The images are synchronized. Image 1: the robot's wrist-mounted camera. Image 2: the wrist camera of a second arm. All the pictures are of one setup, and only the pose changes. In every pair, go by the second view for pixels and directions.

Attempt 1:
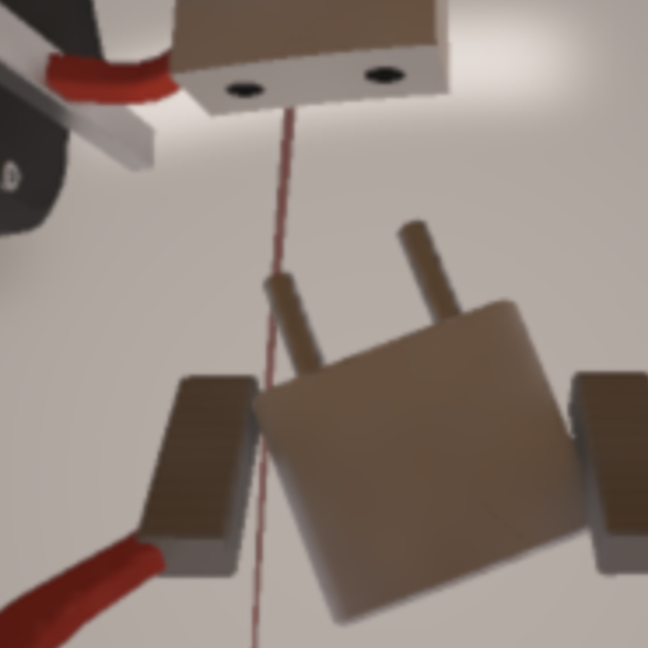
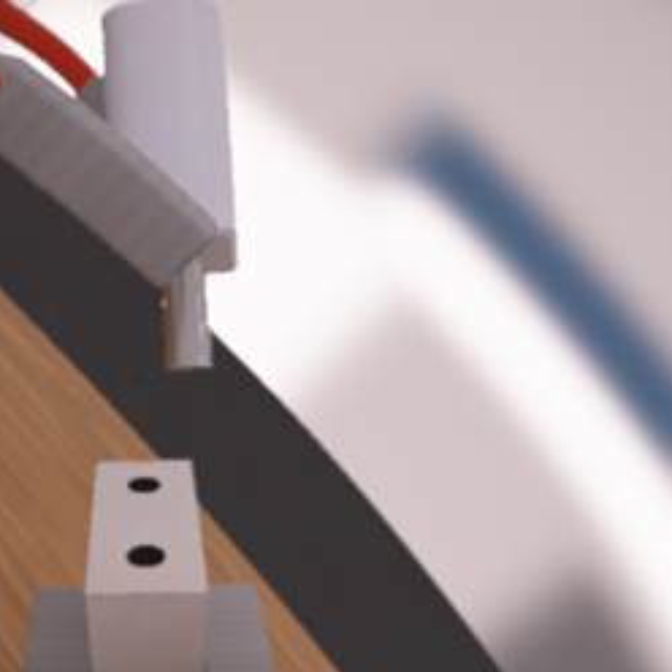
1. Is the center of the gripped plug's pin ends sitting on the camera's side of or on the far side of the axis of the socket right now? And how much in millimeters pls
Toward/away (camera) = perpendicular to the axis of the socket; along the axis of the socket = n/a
far side, 2.8 mm
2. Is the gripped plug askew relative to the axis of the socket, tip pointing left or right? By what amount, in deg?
right, 2°
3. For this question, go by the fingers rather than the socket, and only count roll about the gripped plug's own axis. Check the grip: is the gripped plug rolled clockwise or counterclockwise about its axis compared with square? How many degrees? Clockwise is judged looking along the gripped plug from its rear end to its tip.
counterclockwise, 1°
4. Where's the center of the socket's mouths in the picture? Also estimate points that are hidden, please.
(145, 517)
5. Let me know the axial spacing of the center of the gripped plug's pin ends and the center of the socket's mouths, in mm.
22.1 mm

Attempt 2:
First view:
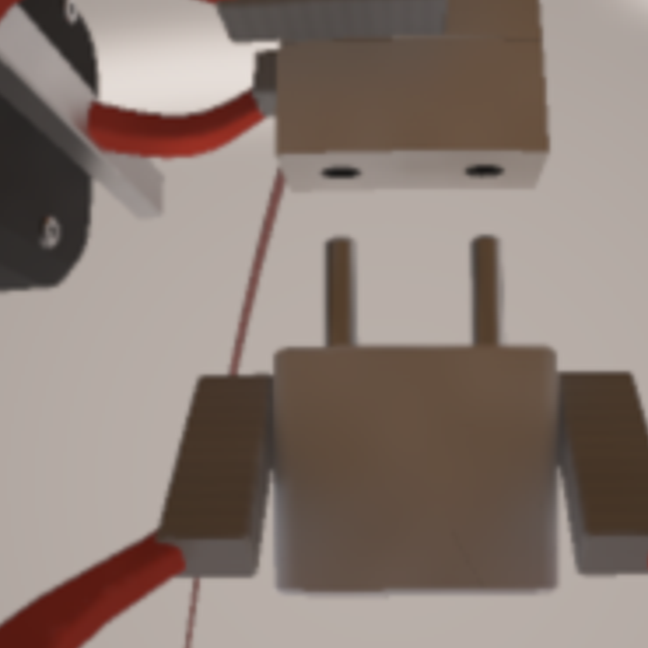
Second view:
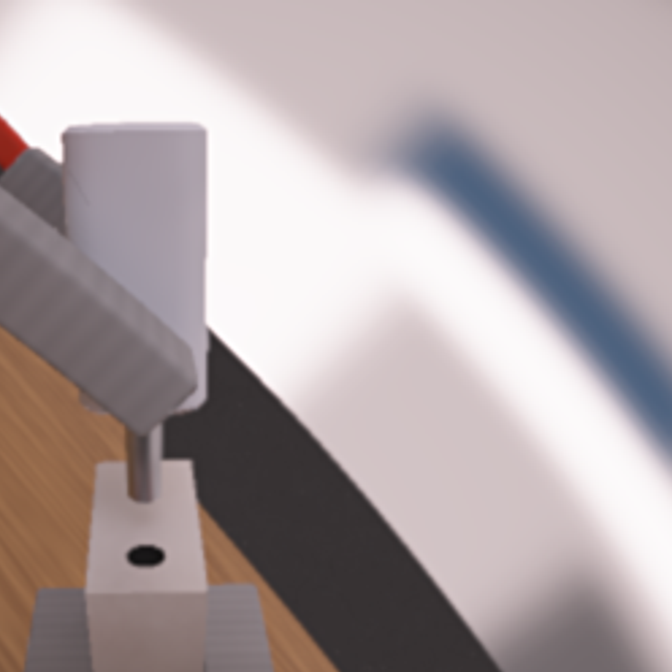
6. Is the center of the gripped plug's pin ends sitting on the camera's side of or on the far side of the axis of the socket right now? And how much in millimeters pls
0.0 mm
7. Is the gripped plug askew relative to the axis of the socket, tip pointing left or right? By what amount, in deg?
0°
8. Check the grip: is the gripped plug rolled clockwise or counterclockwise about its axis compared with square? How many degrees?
0°
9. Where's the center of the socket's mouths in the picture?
(145, 517)
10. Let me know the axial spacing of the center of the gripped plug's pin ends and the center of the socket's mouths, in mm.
9.4 mm

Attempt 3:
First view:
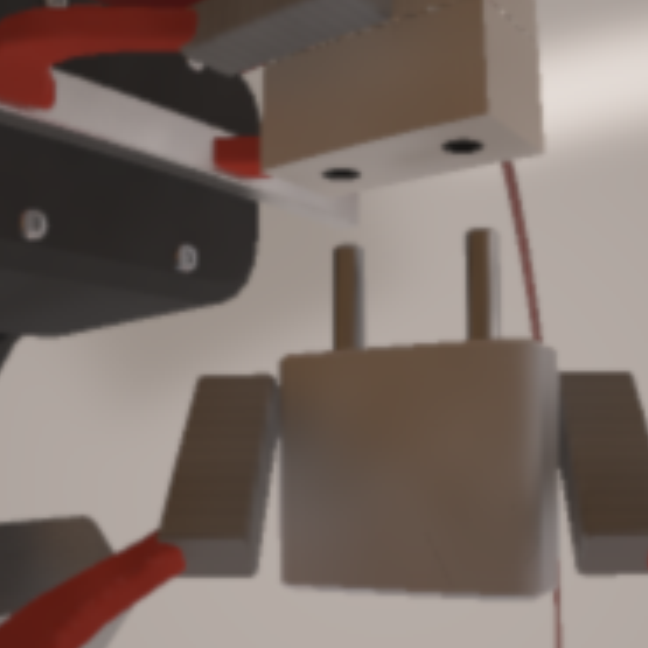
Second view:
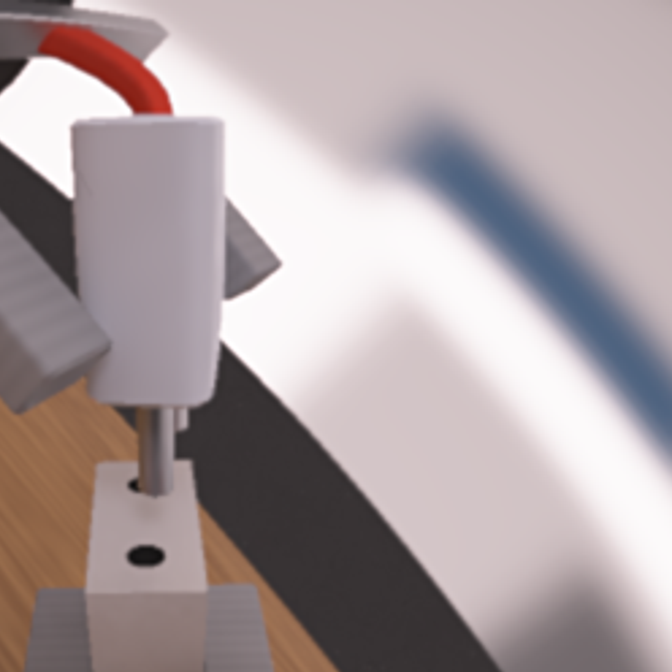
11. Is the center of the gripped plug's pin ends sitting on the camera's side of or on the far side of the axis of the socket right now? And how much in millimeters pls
far side, 0.2 mm
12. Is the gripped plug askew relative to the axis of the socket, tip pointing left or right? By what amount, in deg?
0°
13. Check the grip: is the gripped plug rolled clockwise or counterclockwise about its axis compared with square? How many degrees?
counterclockwise, 24°
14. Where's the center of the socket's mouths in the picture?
(145, 517)
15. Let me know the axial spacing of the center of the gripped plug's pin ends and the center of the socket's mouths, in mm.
10.1 mm

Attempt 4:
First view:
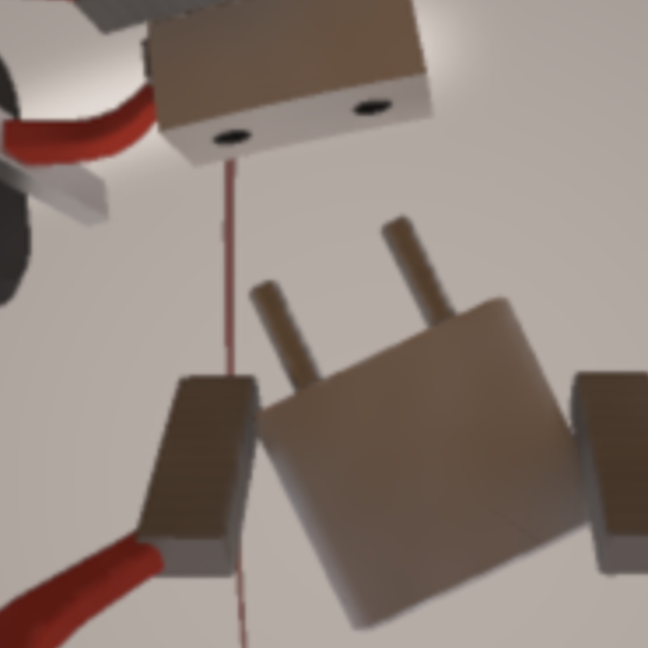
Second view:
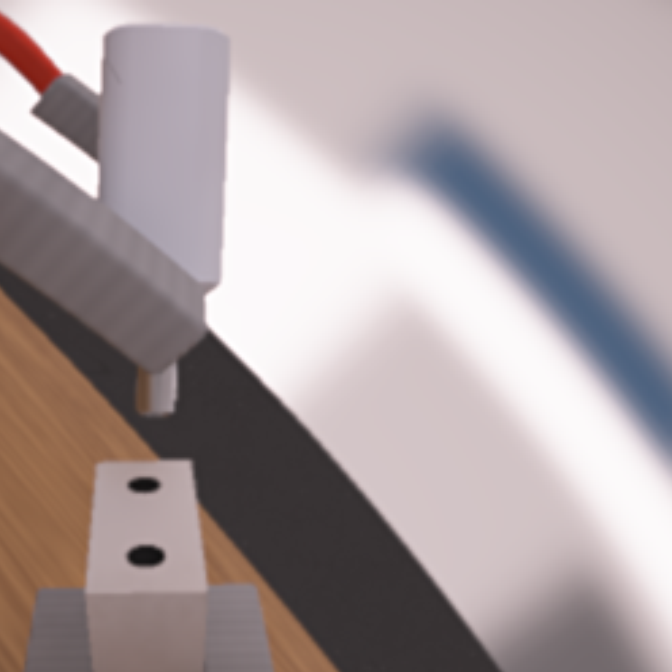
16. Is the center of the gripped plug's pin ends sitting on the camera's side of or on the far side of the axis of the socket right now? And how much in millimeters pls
far side, 0.3 mm
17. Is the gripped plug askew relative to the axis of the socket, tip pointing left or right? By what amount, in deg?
left, 3°
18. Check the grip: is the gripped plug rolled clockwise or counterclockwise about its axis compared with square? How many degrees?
clockwise, 1°
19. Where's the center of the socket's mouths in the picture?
(145, 517)
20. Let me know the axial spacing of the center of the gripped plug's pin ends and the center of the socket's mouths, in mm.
18.0 mm

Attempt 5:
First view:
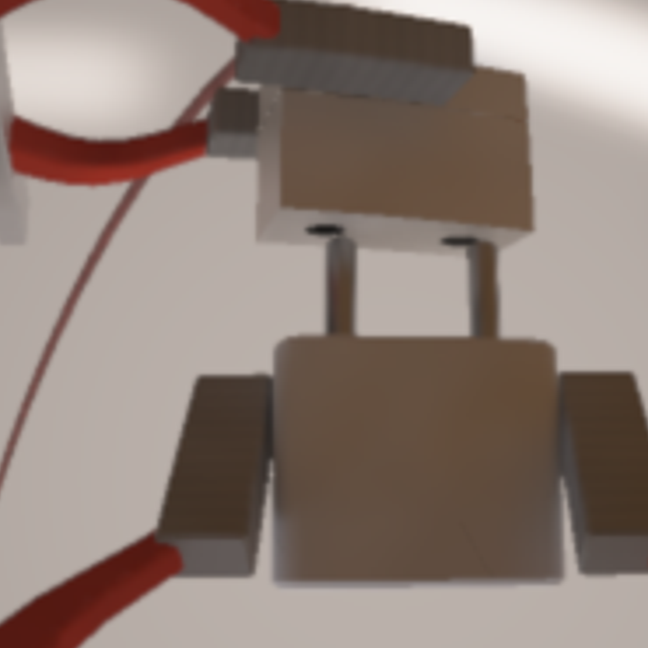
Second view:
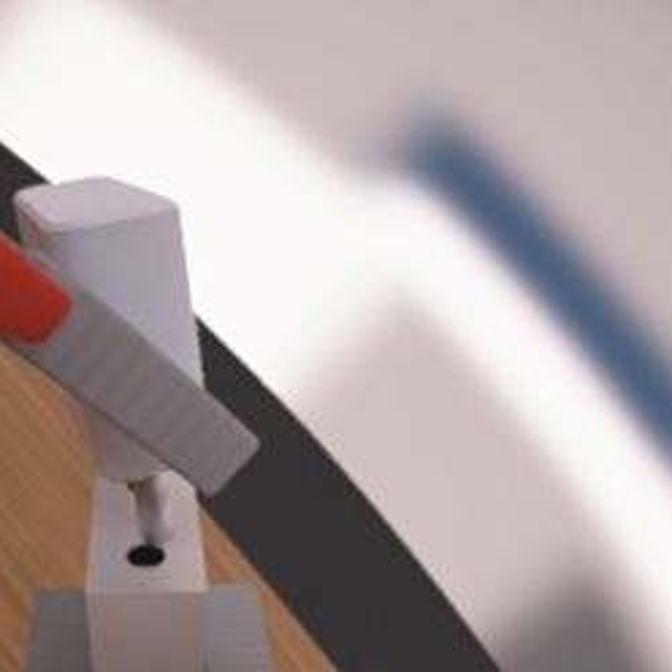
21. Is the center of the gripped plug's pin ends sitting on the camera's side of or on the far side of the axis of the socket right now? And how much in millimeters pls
far side, 2.4 mm
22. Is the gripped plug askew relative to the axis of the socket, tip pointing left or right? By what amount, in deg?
right, 7°
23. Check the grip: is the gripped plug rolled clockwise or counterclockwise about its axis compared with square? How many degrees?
clockwise, 6°
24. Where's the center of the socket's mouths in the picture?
(145, 517)
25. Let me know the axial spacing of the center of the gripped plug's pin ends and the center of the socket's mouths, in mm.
1.1 mm
